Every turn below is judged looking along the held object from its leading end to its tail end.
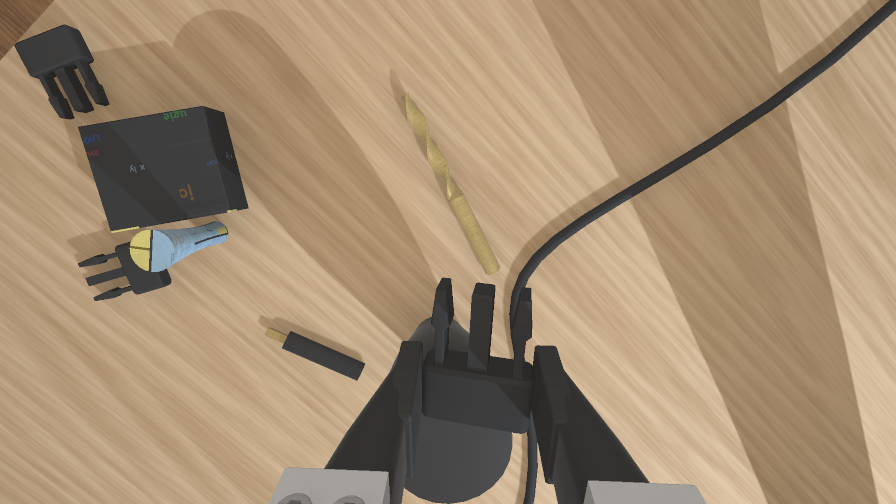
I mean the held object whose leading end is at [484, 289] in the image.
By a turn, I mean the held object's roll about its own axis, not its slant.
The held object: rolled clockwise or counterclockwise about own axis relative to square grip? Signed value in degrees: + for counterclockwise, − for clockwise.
-9
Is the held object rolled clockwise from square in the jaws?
Yes
